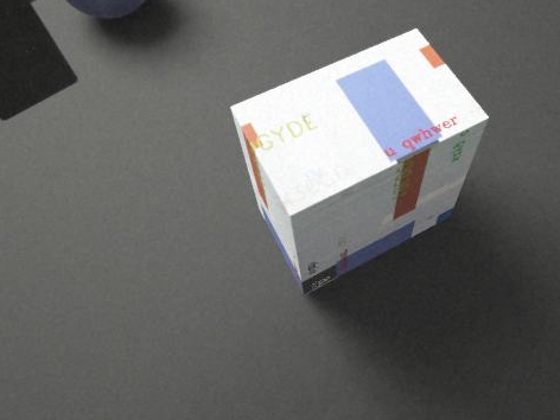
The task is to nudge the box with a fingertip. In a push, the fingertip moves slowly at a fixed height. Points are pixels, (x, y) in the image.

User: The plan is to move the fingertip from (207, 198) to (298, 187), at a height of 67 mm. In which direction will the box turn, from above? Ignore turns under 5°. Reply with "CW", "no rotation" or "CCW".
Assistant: CCW
